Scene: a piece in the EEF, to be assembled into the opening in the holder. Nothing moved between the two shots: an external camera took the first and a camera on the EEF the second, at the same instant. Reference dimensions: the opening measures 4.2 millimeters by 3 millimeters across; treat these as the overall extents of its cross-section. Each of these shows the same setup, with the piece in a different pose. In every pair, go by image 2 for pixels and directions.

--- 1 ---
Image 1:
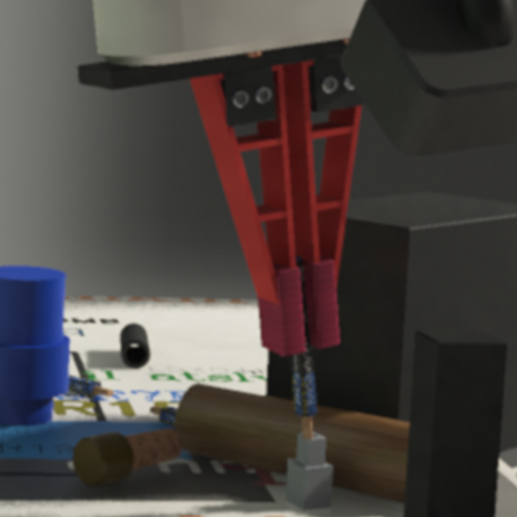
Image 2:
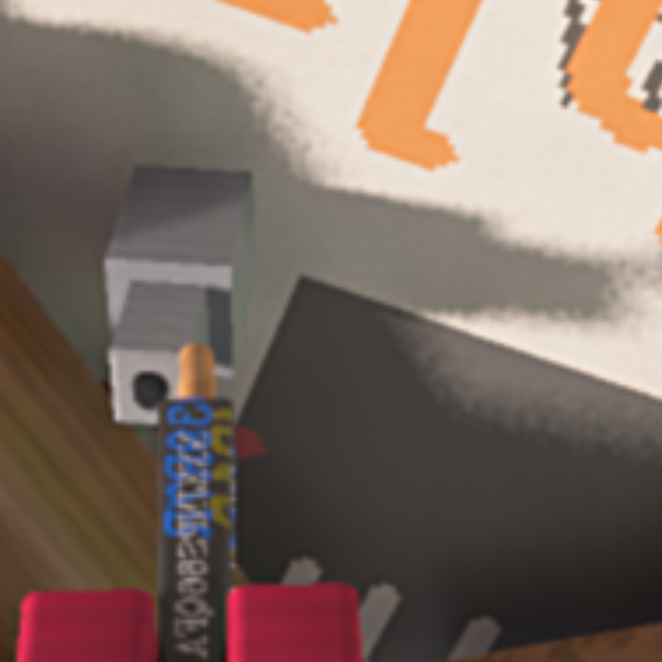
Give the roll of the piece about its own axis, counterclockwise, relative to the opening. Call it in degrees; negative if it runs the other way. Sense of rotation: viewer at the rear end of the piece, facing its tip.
0

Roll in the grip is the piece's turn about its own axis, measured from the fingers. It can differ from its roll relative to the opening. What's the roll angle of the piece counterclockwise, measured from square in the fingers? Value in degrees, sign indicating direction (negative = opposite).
0

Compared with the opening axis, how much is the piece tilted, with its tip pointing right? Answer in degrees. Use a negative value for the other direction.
-8
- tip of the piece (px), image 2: (197, 361)
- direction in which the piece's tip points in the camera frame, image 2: [-0.03, -0.62, 0.78]
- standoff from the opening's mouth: 0.3 mm

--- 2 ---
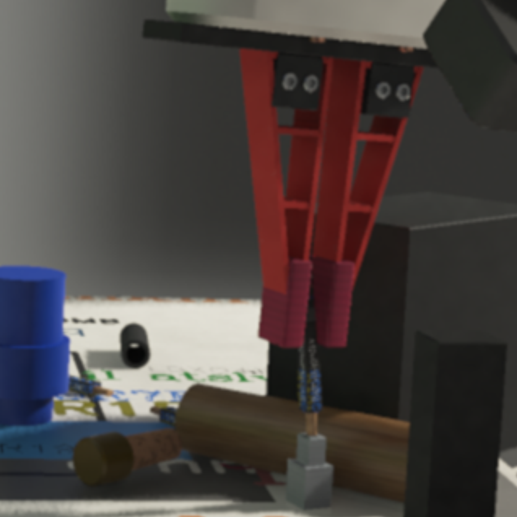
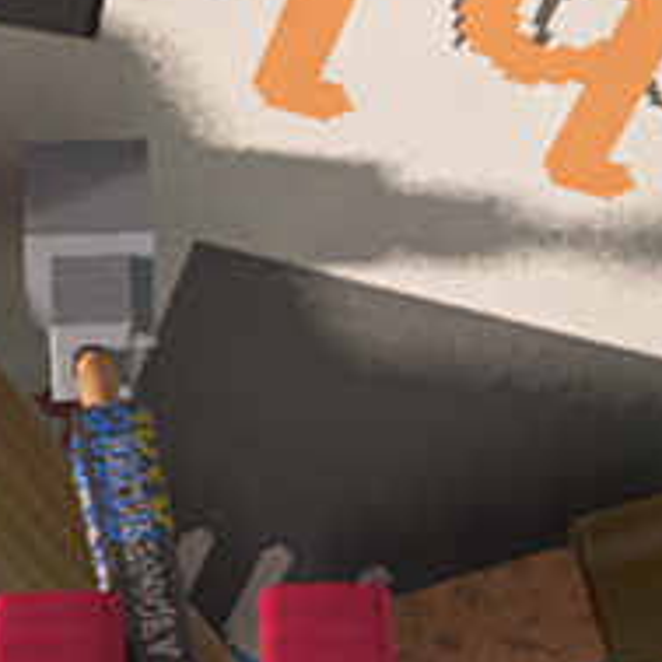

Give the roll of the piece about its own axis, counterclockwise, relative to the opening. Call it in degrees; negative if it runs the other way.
-1

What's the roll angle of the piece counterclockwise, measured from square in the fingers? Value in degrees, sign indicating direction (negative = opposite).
-3

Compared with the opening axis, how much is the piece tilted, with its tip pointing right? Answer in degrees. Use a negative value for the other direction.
-7
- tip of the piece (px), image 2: (94, 368)
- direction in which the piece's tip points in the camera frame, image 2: [-0.21, -0.61, 0.77]
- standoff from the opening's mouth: 0.3 mm
